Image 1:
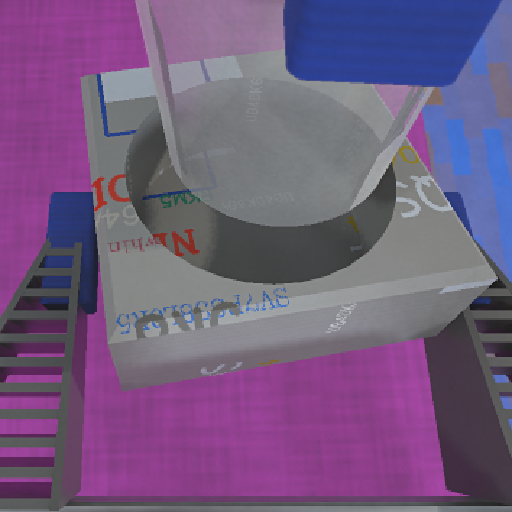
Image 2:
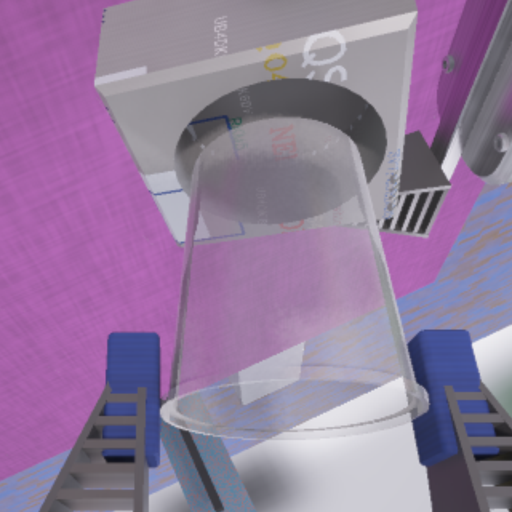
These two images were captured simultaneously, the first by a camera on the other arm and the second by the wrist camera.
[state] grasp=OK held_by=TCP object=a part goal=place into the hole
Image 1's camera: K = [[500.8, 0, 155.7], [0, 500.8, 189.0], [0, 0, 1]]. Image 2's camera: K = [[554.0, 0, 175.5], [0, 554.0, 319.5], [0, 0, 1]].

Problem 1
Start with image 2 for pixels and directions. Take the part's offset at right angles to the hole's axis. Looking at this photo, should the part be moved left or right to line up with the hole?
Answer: It should be moved right.
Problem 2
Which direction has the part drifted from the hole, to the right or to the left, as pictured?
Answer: It has drifted to the left.
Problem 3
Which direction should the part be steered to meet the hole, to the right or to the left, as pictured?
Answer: It should be steered to the right.
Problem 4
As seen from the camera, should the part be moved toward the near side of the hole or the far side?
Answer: far
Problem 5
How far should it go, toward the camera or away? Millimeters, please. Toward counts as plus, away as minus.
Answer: -3 mm
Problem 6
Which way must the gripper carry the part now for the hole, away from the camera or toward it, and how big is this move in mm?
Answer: Away from the camera, 3 mm.
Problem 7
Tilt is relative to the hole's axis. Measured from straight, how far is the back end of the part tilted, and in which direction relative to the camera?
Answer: 3°, away from the camera
